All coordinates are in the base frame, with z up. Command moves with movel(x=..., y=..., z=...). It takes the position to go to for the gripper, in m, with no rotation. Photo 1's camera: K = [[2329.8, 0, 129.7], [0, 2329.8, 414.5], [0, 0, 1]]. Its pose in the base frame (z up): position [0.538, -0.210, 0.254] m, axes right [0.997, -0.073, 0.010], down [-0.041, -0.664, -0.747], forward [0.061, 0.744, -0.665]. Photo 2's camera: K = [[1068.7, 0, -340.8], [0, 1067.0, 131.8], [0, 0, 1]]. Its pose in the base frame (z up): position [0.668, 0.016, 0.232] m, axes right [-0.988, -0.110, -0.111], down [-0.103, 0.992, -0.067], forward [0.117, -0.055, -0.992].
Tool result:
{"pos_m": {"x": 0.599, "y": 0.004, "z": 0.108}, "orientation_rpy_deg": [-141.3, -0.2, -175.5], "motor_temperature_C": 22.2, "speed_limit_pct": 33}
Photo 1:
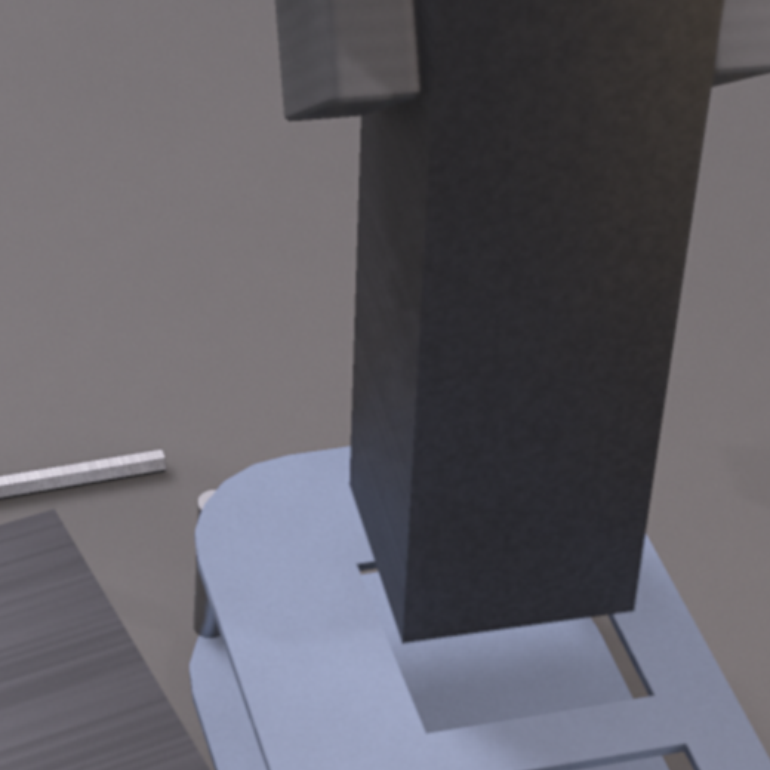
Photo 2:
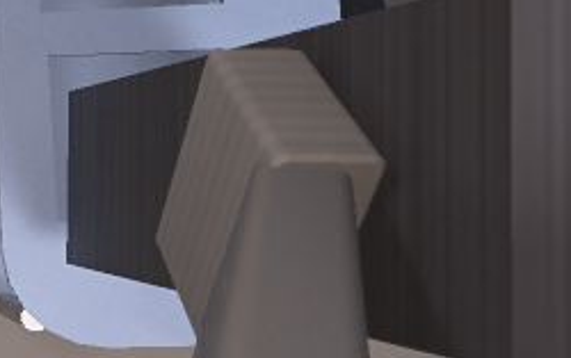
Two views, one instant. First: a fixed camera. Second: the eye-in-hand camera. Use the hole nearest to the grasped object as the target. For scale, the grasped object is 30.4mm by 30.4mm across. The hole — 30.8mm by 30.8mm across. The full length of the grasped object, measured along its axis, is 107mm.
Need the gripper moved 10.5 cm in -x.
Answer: movel(x=0.494, y=0.004, z=0.108)
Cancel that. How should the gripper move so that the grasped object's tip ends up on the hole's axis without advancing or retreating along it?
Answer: movel(x=0.600, y=-0.004, z=0.108)
